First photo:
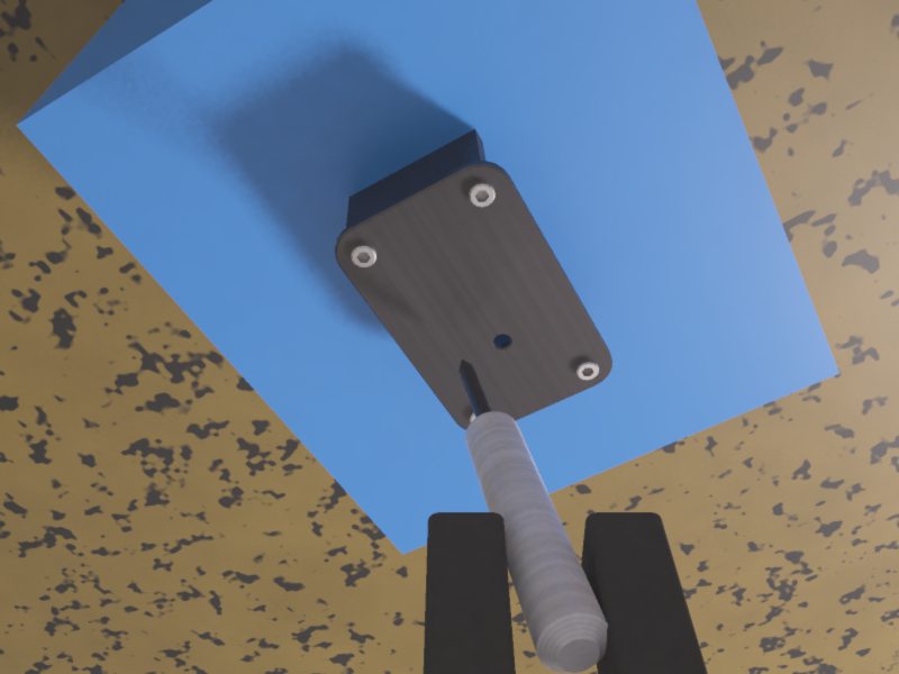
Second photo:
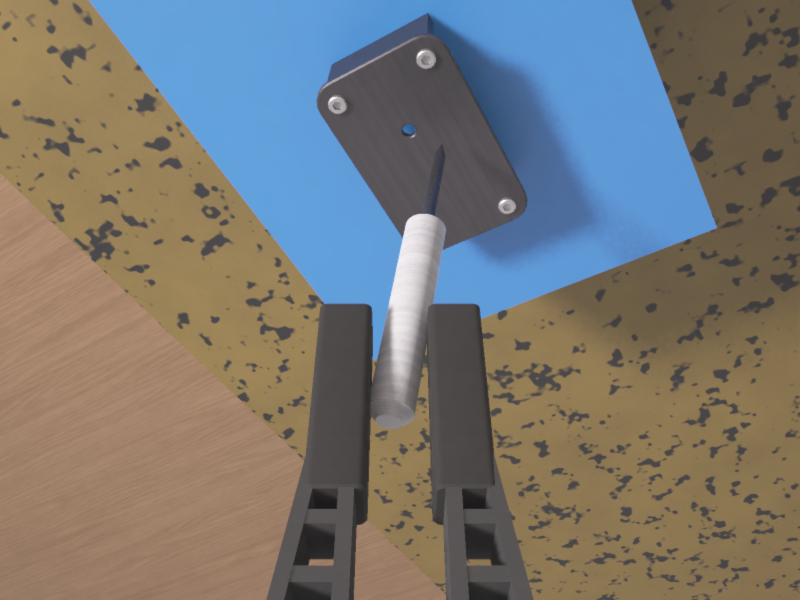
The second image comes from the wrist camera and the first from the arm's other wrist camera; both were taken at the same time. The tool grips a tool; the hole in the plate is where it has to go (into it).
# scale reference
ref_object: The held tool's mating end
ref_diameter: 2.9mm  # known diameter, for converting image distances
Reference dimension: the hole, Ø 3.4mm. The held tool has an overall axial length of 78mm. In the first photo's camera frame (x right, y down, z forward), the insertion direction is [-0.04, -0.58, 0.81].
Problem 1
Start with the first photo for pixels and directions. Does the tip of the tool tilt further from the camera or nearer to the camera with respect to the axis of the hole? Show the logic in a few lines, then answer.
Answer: Tip at [462, 360]
50 mm back along its center line: [522, 511]
If it were straight, that would be at [480, 567]
The difference has a component of 43.5 px nearer to the camera
At about 4.73 px/mm, that's 43.5 / 4.73 = 9.2 mm
Its back end leans asin(9.2 / 50) = 11° that way, so its tip points further from the camera
Answer: Further

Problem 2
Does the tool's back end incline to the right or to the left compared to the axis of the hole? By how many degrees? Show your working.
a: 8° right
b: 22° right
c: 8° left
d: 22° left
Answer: Tip at [462, 360]
50 mm back along its center line: [522, 511]
If it were straight, that would be at [480, 567]
The difference has a component of 47.7 px to the right
At about 6.98 px/mm, that's 47.7 / 6.98 = 6.8 mm
Its back end leans asin(6.8 / 50) = 8° that way, so its tip points to the left
Answer: a

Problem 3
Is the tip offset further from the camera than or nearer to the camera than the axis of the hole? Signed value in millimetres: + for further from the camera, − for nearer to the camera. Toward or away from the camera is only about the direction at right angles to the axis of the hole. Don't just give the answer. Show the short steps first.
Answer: The first photo: tip at [462, 360], hole at [502, 342]
The second photo: tip at [441, 144], hole at [408, 130]
Let g be the gap along the axis, d the offset away from the first photo's camera, and s the offset to the right in the first photo
s ≈ -8.0 mm
In the first photo it looks 2.3 mm out along the axis: 0.59 g + 0.8 d + 0.03 s = 2.3
In the second photo it looks 2.7 mm out along the axis: 0.46 g - 0.88 d + 0.15 s = 2.7
Solving: g = 6.0 mm, d = -1.3 mm
Answer: -1.3

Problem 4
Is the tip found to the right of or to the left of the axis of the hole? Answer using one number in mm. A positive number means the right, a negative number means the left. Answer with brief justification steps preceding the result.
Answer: Tip at [462, 360], hole at [502, 342]
Gap along the axis ≈ 6.1 mm
Pushed straight in, it lands at [460, 341]
Its miss has a component of 41.1 px to the left
Scale that way ≈ 5.1 px/mm
Offset = 41.1 / 5.1 = 8.1 mm
Answer: -8.1
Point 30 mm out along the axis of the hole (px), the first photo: [517, 446]
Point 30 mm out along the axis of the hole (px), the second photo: [404, 194]
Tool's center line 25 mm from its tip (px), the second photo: [428, 216]
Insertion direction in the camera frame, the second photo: [0.04, -0.63, 0.78]
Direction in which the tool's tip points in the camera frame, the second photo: [0.15, -0.76, 0.63]
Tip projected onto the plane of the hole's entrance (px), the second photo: [441, 133]
